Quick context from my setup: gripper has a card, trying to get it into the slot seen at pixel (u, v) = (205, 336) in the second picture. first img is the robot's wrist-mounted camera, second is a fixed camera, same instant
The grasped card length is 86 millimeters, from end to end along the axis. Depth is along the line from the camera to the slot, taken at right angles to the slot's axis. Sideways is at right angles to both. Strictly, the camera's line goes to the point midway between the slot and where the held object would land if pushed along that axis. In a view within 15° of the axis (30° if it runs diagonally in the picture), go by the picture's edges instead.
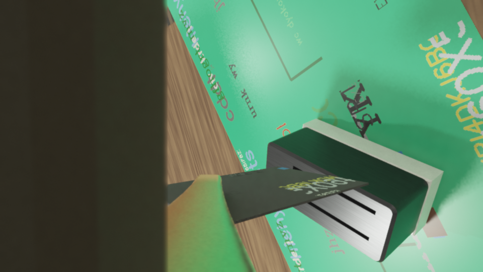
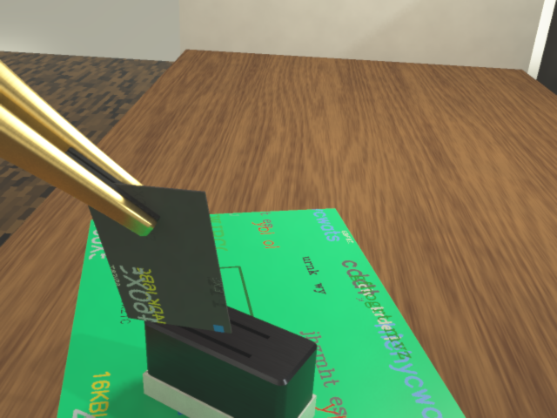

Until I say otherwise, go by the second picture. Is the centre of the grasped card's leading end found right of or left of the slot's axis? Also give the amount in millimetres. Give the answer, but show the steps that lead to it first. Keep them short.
Tip at (179, 325), slot at (205, 336)
Gap along the axis ≈ 18.0 mm
Pushed straight in, it lands at (180, 354)
Its miss has a component of 26.3 px left
Scale that way ≈ 1.97 px/mm
Offset = 26.3 / 1.97 = 13.4 mm
=> Left, 13.4 mm

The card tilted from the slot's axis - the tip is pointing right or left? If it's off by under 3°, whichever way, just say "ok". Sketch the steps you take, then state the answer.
Tip at (179, 325)
50 mm back along its center line: (158, 251)
If it were straight, that would be at (176, 235)
The difference has a component of 16.9 px left
At about 2.3 px/mm, that's 16.9 / 2.3 = 7.3 mm
Its back end leans asin(7.3 / 50) = 8° that way, so its tip points right
=> Right

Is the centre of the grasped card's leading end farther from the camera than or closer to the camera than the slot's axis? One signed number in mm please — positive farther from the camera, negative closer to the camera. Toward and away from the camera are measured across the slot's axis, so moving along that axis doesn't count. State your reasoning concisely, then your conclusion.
The second picture: tip at (179, 325), slot at (205, 336)
The first picture: tip at (318, 174), slot at (330, 188)
Let g be the gap along the axis, d the offset away from the second picture's camera, and s the offset to the right in the second picture
s ≈ -13.3 mm
In the second picture it looks 5.9 mm out along the axis: 0.78 g + 0.63 d + 0.02 s = 5.9
In the first picture it looks -8.8 mm across the axis (down is positive): 0.97 d - 0.25 s = -8.8
Solving: g = 18.0 mm, d = -12.5 mm
=> -12.5

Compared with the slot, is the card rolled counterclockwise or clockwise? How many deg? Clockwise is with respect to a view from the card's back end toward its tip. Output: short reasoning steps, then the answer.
Across its tip, its midline runs from (131, 318) to (229, 332)
Matched to the slot, that would run from (139, 306) to (222, 344)
So it's rolled about 17° counterclockwise
=> Counterclockwise, 17°

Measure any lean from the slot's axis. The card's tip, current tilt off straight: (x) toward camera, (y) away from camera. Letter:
y

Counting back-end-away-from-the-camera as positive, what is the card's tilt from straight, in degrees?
-12 degrees
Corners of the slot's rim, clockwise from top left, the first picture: (293, 165), (376, 211), (375, 215), (292, 169)
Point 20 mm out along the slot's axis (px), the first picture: (307, 202)
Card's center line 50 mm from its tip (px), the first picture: (247, 189)
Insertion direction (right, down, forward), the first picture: [0.75, -0.29, 0.60]
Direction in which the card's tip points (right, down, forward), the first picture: [0.73, -0.05, 0.69]
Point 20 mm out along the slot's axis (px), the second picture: (205, 305)
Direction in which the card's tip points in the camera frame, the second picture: [0.07, 0.77, 0.64]
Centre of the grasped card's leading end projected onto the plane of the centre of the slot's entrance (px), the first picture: (339, 162)

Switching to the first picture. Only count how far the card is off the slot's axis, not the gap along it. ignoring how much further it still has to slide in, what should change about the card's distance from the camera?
make it farther

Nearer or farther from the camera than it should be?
nearer

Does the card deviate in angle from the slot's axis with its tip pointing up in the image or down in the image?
Down

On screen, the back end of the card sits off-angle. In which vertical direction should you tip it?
Down
